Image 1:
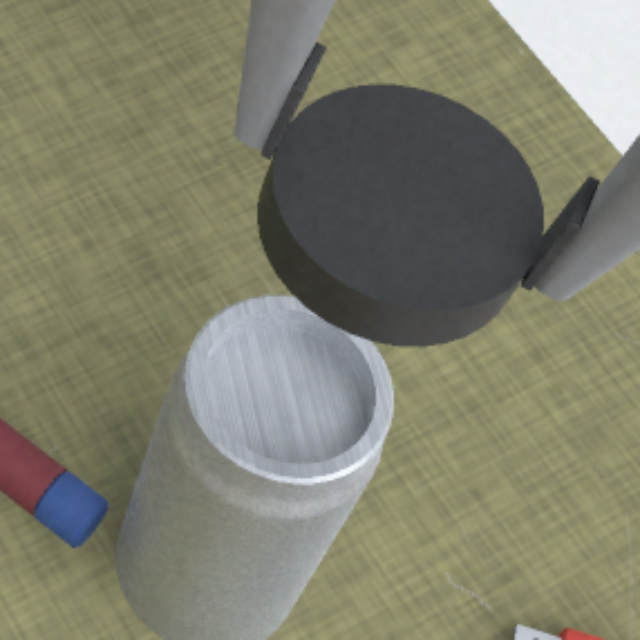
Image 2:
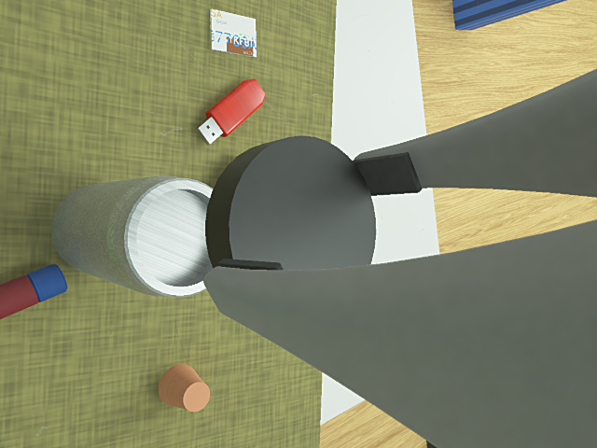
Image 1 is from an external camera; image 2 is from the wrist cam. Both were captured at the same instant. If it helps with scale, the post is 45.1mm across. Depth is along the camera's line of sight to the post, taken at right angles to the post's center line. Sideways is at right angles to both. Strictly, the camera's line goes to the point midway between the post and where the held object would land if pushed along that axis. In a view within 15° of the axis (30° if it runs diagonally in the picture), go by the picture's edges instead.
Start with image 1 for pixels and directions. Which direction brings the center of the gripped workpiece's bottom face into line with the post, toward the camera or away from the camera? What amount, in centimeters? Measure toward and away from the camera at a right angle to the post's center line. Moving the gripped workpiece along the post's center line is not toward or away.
Toward, 0.34 cm
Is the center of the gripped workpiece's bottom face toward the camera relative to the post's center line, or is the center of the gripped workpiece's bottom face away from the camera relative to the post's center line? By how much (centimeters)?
Away, 0.34 cm
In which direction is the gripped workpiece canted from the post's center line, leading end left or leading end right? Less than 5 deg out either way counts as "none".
none
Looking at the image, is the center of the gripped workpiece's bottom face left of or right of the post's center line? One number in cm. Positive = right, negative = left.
0.44
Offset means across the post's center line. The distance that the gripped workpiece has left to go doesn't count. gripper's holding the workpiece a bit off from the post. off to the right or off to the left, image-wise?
to the right
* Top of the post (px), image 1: (290, 384)
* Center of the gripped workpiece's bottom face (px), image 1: (387, 231)
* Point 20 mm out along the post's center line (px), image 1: (310, 339)
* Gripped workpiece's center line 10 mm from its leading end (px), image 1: (403, 201)
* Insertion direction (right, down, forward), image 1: [-0.05, 0.54, 0.84]
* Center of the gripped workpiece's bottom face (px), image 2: (282, 229)
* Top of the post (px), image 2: (184, 237)
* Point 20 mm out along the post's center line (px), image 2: (209, 240)
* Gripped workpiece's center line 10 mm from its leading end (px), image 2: (304, 228)
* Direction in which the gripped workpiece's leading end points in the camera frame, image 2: [-0.60, 0.02, 0.80]
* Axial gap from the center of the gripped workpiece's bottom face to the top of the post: 6.05 cm
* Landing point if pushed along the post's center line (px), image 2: (189, 223)
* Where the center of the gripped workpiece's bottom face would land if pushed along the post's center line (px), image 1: (315, 381)
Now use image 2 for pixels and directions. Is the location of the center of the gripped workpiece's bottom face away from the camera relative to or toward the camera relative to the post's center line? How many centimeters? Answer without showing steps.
Away, 0.15 cm
